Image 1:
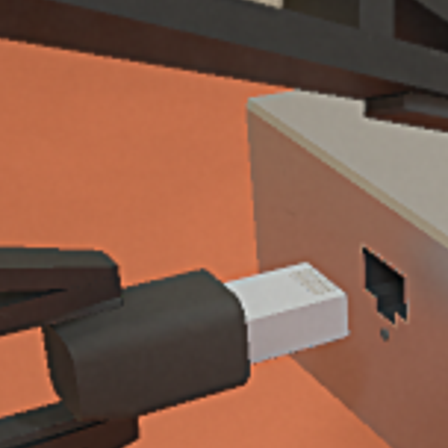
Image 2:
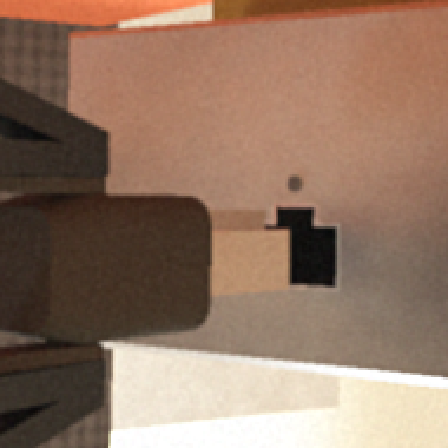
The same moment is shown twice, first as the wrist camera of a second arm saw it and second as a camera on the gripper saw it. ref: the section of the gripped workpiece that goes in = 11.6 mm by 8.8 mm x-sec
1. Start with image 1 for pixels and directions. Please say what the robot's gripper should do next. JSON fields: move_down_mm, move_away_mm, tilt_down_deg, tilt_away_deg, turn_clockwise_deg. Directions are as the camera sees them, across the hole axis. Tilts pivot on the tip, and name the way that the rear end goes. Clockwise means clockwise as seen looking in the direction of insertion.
{"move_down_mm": -0.1, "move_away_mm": 0.1, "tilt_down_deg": 0, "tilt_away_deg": 0, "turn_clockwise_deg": 0}
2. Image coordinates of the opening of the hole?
[384, 283]
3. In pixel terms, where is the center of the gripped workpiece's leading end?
[328, 298]
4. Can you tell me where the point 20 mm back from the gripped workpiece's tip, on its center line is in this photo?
[191, 335]
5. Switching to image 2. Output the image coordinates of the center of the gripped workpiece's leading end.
[248, 257]
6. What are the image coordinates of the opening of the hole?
[294, 255]
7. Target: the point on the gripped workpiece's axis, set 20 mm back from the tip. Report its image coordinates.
[131, 263]
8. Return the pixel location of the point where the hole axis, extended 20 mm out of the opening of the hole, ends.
[188, 260]
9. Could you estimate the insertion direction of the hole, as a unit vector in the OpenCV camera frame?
[0.59, 0.03, 0.81]
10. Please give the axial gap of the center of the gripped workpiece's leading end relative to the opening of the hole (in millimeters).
9 mm
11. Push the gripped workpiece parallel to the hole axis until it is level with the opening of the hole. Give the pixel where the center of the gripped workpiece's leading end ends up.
[293, 255]
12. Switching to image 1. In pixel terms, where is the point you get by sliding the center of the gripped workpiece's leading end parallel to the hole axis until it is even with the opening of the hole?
[385, 283]
